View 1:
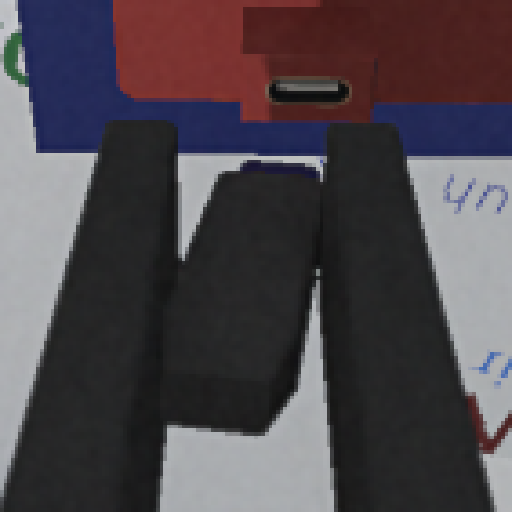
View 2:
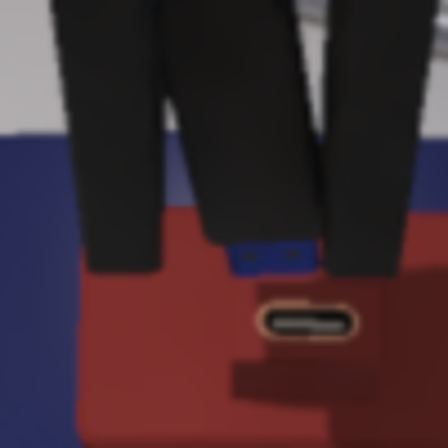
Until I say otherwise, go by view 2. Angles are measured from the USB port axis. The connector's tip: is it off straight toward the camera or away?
Toward, by 14°.

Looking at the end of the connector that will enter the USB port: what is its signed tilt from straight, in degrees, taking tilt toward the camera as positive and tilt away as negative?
14°

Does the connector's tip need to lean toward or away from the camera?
It needs to lean away from the camera.

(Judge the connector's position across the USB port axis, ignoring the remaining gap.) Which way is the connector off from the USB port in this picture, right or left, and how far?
Left, 3.3 mm

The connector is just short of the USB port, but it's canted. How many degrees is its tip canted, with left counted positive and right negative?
-9°

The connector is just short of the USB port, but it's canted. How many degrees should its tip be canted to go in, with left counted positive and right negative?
+9°
